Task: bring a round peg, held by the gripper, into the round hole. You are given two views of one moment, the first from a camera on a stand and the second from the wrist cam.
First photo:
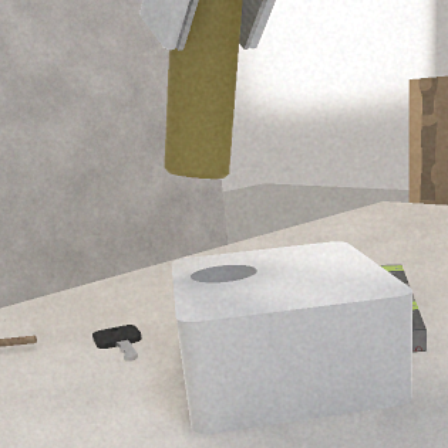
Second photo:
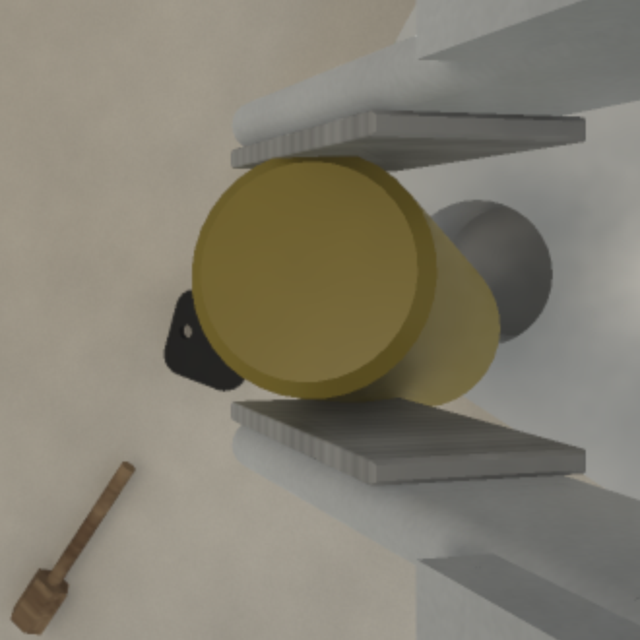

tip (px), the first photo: (196, 174)
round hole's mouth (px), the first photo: (223, 273)
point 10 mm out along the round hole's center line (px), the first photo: (221, 252)
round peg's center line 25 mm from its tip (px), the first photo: (200, 113)
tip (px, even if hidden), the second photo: (418, 327)
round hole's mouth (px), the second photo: (475, 273)
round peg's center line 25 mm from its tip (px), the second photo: (393, 314)
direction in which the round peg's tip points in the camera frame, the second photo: [0.35, 0.14, 0.92]
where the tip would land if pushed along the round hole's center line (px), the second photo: (476, 314)
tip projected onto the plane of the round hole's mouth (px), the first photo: (208, 277)

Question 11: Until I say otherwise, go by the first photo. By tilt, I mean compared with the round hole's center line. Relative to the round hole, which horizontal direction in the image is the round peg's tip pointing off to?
Left

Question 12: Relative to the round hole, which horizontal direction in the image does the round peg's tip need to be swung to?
Right

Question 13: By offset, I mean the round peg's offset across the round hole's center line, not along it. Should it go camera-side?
No.

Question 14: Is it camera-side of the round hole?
Yes.

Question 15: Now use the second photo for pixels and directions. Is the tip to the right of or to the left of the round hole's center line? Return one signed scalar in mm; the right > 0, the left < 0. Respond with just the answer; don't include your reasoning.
0.1

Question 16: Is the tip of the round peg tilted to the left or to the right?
The tip is tilted to the left.

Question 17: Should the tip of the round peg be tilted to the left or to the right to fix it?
The tip should be tilted to the right.

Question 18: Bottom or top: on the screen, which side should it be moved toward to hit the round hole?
top
